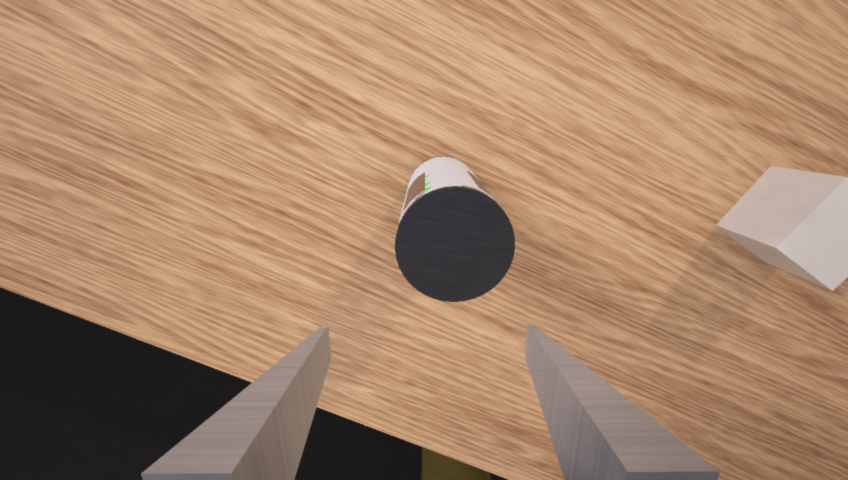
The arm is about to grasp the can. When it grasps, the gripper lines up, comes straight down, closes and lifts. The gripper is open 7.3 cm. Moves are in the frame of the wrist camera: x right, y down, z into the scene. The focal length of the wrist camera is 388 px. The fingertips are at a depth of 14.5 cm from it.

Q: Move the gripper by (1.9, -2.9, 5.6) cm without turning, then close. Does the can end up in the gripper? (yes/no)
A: yes

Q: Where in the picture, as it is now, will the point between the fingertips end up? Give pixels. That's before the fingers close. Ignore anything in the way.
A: (463, 256)

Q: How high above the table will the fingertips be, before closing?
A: 10.7 cm

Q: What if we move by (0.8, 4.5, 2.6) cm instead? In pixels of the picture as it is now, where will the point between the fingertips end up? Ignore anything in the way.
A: (445, 426)

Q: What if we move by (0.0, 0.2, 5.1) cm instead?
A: (426, 318)

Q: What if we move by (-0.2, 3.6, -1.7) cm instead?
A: (420, 461)

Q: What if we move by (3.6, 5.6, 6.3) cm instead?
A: (493, 415)
